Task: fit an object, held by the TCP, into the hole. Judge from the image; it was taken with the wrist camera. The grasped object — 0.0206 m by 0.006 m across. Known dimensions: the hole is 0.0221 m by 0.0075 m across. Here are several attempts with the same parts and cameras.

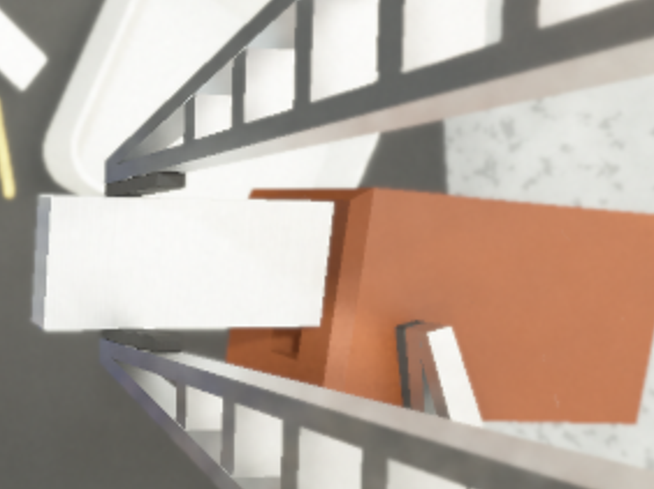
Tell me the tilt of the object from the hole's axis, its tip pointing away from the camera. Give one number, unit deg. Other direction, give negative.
0

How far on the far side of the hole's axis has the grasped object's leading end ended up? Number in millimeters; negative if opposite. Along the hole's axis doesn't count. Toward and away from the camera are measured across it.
-7.5

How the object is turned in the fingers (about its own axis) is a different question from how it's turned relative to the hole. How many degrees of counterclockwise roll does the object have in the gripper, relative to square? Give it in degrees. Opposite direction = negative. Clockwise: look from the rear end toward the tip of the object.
-7

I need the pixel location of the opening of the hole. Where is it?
x=291, y=296

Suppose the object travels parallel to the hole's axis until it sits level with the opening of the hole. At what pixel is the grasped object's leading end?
x=324, y=263

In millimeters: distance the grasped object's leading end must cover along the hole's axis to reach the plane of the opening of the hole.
2.0 mm

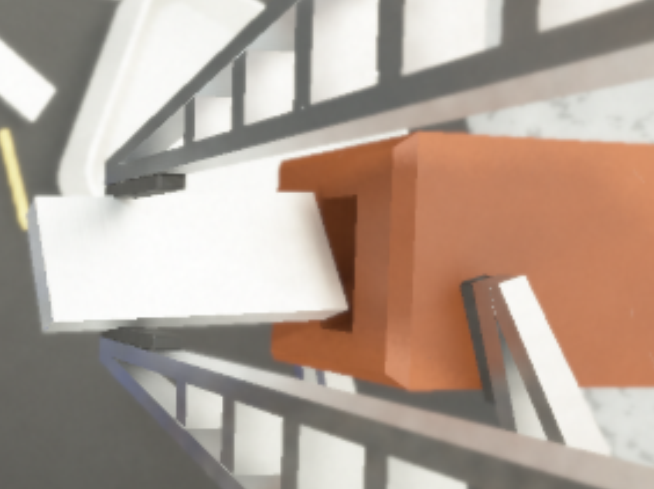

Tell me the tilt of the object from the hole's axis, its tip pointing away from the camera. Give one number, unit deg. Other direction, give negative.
0

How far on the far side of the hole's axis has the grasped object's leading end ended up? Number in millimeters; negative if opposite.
2.1

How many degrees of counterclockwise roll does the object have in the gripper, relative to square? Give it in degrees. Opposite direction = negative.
22

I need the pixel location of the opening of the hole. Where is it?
x=337, y=263

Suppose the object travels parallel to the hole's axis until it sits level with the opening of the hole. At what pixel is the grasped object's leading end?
x=329, y=255

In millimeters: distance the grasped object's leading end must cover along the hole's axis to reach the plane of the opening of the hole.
1.9 mm

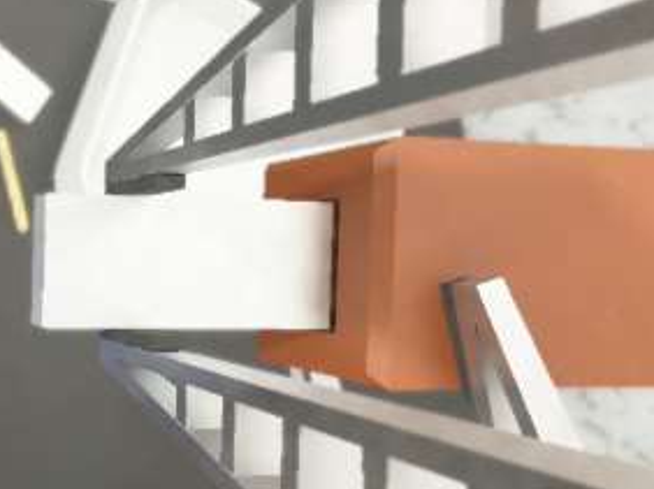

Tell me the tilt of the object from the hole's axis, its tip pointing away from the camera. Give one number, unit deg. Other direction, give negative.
0

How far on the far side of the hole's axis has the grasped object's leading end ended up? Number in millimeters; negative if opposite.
0.0

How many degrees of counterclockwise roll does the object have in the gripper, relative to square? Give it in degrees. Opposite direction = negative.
0

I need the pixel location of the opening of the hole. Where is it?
x=321, y=265

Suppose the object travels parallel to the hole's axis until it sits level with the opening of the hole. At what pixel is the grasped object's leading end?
x=321, y=265

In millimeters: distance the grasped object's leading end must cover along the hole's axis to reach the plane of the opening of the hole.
0.4 mm

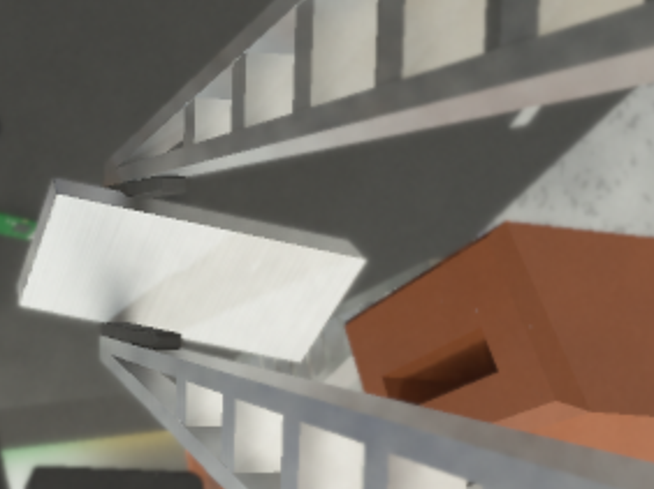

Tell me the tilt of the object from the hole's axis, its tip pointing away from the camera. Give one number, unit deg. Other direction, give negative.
-3

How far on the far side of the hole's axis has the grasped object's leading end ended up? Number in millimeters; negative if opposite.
-1.6

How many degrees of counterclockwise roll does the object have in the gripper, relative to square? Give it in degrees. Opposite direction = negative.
-31

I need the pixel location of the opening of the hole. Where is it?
x=434, y=374

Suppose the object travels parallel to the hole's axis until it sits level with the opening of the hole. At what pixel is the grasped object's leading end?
x=446, y=314

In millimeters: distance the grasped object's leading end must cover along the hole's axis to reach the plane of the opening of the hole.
22.0 mm

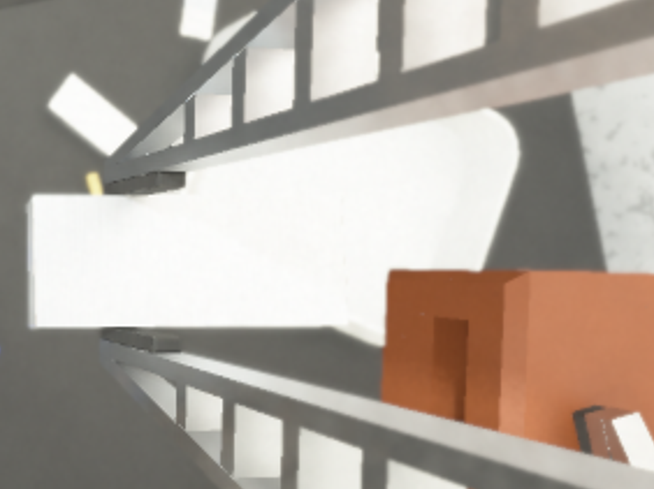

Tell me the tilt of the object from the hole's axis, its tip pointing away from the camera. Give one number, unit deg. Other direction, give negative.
-3

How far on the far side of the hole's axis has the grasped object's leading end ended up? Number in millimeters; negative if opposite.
-10.4

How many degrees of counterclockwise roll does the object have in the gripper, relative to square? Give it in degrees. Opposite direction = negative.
6

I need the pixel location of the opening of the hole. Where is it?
x=448, y=381

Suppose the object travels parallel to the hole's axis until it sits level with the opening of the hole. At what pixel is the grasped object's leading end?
x=495, y=264

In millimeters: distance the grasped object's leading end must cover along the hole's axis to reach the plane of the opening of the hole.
27.1 mm

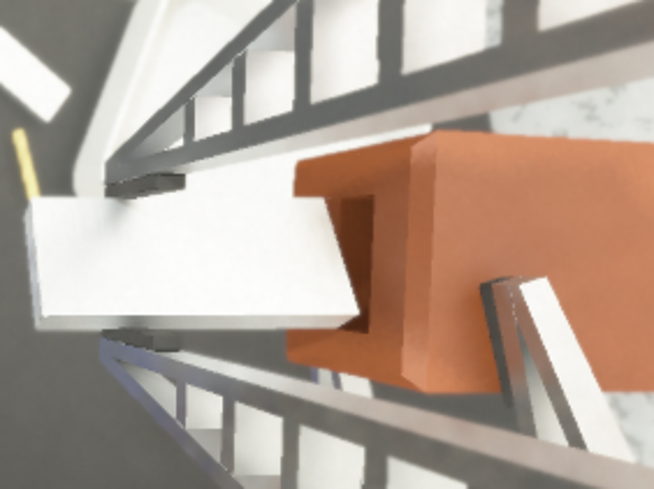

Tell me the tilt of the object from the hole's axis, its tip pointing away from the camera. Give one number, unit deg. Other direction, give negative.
-5

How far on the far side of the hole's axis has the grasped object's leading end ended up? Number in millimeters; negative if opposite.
0.0

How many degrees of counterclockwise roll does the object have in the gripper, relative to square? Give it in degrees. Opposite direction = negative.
27

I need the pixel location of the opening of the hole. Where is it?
x=354, y=264

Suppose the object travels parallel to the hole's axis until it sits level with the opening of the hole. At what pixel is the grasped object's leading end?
x=354, y=262

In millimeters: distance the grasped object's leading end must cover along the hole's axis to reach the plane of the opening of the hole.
4.1 mm

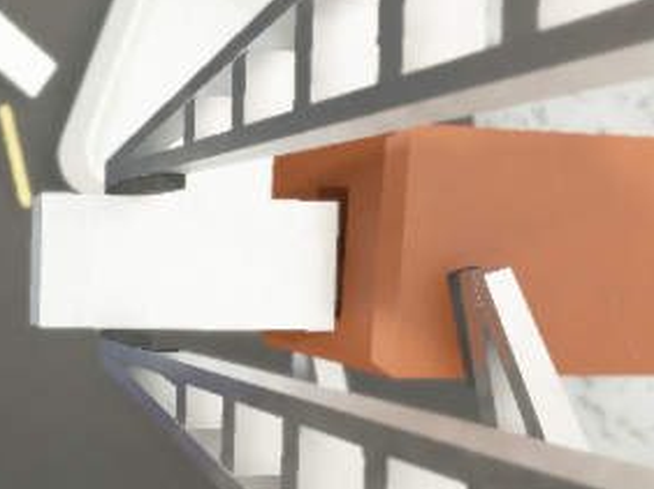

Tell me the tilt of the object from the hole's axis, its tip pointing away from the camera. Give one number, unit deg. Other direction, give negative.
-3

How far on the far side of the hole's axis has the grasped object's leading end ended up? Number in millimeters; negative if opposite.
-1.4

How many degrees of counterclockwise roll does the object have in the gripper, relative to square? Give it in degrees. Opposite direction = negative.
0

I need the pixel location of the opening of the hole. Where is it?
x=328, y=252

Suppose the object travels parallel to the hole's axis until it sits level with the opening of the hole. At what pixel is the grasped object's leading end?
x=334, y=266

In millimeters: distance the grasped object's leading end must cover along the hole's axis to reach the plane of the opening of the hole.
1.8 mm

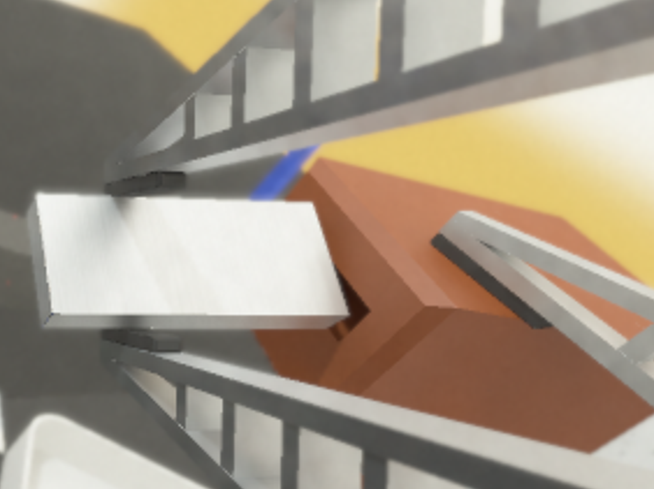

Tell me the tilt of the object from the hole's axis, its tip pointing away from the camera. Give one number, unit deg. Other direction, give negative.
-6

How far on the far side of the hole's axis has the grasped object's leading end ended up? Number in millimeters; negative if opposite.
-0.7

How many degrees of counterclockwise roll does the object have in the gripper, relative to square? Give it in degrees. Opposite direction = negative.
27

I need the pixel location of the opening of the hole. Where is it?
x=318, y=279

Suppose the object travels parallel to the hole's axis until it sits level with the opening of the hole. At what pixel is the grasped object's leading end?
x=325, y=266

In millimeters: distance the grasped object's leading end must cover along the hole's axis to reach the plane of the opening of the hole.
1.4 mm
